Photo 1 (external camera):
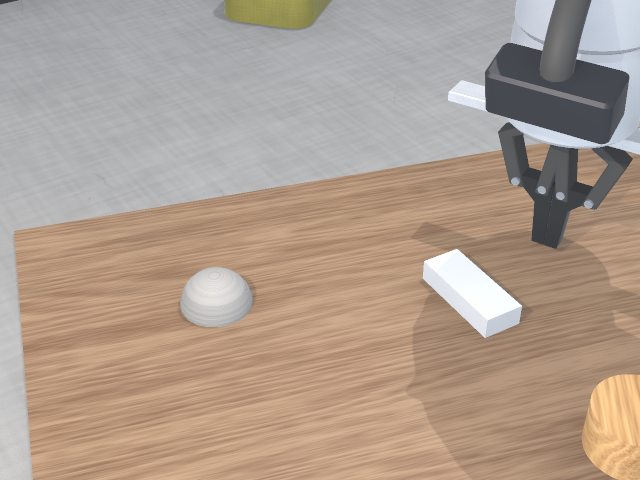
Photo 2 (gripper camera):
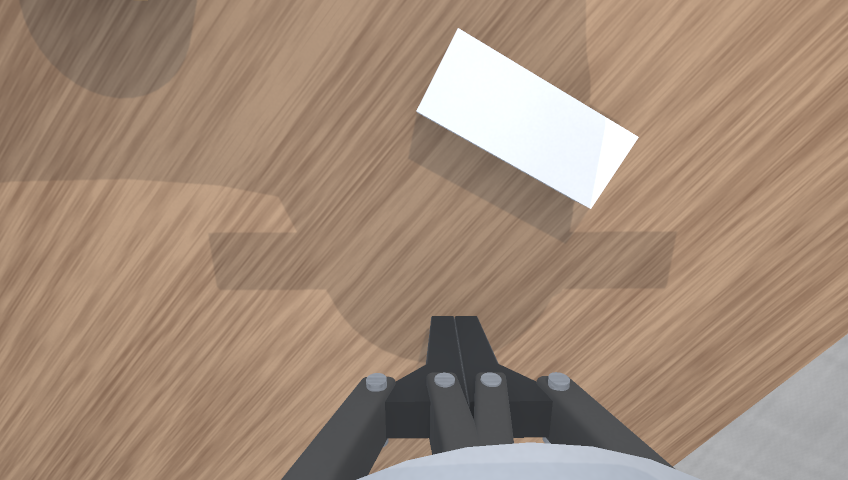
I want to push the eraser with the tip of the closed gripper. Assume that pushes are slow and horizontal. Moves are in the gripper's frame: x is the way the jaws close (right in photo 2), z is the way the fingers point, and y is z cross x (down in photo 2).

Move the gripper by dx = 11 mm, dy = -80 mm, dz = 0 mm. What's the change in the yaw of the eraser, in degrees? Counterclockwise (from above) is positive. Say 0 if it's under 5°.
-43

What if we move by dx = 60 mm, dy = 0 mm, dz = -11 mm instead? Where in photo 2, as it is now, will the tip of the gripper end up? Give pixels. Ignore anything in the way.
(666, 348)

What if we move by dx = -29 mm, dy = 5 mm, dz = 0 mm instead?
(363, 343)

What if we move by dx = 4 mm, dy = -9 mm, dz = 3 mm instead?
(465, 299)

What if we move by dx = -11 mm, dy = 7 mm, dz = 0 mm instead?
(419, 350)
